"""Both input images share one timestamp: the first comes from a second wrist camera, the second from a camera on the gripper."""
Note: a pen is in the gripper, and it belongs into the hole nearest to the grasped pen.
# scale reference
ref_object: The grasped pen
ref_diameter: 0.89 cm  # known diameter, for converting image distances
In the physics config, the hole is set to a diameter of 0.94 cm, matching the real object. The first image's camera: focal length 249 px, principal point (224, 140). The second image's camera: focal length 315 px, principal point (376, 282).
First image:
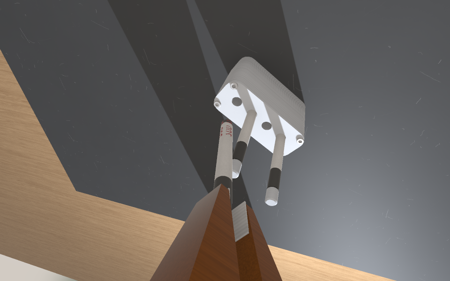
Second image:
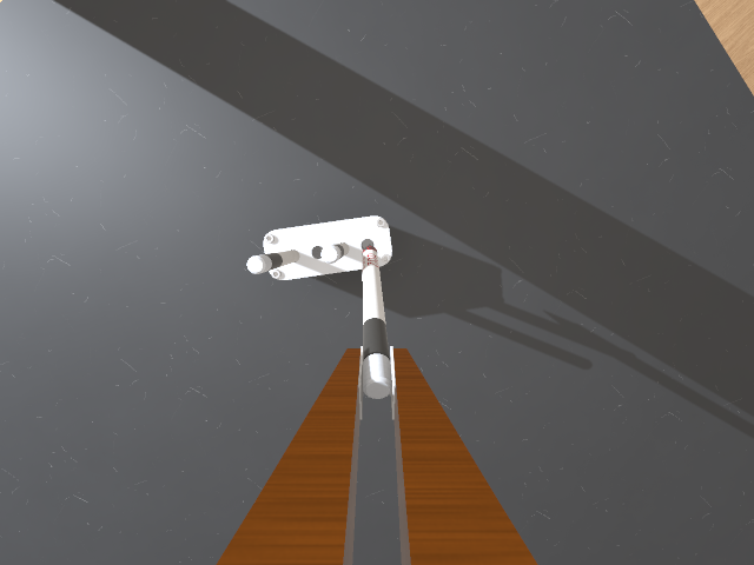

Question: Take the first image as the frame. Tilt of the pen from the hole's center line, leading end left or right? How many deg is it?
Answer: left, 7 degrees

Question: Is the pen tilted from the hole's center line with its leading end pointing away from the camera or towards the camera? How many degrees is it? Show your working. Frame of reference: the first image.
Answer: Leading end at (227, 118)
50 mm back along its center line: (225, 146)
If it were straight, that would be at (208, 160)
The difference has a component of 16.4 px towards the camera
At about 1.08 px/mm, that's 16.4 / 1.08 = 15.2 mm
Its back end leans asin(15.2 / 50) = 18° that way, so its leading end points away from the camera
Answer: away, 18 degrees

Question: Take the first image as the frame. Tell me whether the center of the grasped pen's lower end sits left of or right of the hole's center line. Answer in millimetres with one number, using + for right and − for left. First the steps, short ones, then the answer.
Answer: Leading end at (227, 118), hole at (236, 101)
Gap along the axis ≈ 27.5 mm
Pushed straight in, it lands at (235, 101)
Its miss has a component of 1.8 px left
Scale that way ≈ 1.12 px/mm
Offset = 1.8 / 1.12 = 1.6 mm
Answer: -1.6
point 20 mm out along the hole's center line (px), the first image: (231, 113)
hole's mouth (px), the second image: (367, 245)
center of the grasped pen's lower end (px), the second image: (369, 244)
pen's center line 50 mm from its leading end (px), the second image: (371, 280)
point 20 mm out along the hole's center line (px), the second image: (367, 246)
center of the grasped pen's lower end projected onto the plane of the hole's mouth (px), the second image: (369, 243)
